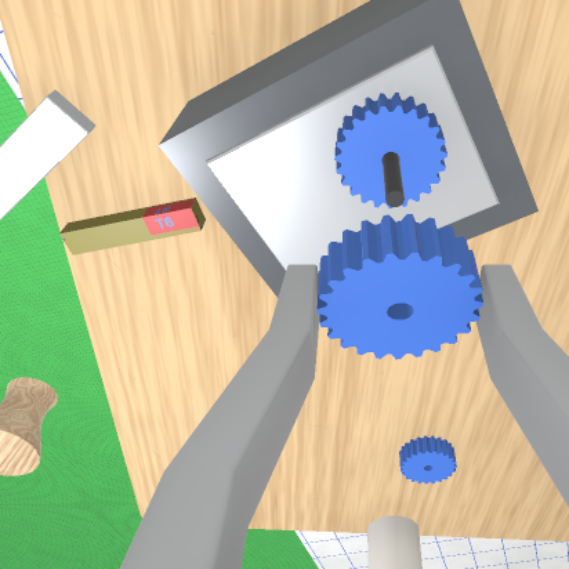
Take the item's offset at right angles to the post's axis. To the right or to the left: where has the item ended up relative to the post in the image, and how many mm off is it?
To the left, 2 mm
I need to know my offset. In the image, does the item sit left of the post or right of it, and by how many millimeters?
Left of it, 2 mm
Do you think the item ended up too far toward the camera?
Yes
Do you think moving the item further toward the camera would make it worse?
Yes
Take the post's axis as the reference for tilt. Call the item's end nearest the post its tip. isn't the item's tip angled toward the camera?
yes
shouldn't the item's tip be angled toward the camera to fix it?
no
